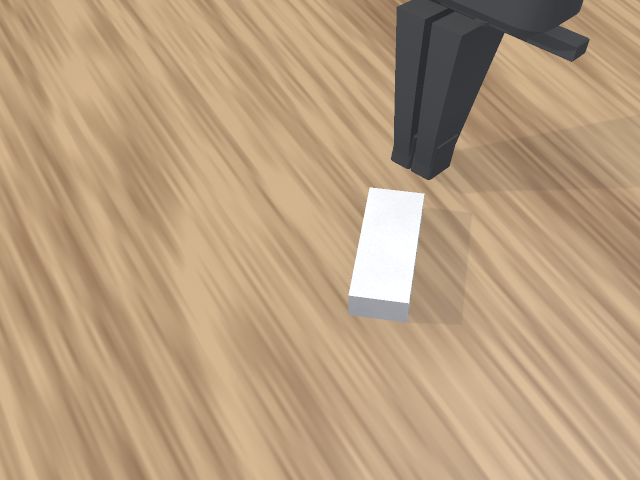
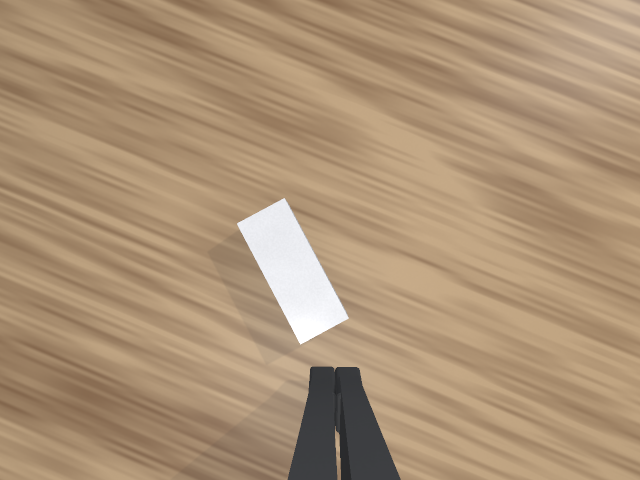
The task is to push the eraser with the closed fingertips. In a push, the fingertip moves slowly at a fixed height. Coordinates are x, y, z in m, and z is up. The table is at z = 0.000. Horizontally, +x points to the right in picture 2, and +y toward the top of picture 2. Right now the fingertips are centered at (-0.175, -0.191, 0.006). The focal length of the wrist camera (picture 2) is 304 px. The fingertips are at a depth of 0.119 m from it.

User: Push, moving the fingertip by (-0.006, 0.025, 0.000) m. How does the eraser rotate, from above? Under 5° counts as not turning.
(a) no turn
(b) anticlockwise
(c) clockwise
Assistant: a

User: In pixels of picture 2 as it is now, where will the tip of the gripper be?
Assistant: (318, 319)

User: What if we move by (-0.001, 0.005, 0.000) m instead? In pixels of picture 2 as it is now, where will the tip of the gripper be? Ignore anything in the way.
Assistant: (330, 371)

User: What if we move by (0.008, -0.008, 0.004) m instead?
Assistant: (356, 411)
